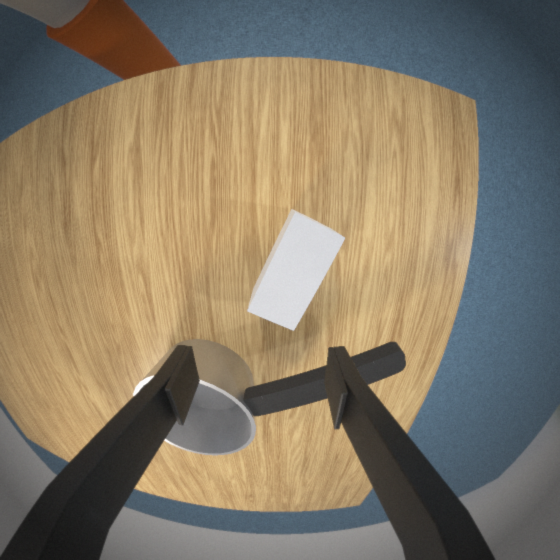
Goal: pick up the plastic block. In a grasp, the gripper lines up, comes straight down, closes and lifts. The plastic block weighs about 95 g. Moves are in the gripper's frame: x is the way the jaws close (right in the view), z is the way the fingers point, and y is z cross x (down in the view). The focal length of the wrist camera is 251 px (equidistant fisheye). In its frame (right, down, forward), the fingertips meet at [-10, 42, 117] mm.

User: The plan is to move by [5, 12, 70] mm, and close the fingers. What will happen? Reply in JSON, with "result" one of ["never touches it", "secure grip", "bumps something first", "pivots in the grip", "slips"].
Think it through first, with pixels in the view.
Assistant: Open fingertips: [231, 320] and [316, 320]
Their height above the table: 26 mm
Way in: clear.
The fingers overlap it by 16 mm from their tips.
They meet a corner or a slope.
That's too steep for friction to hold.
Answer: {"result": "slips"}
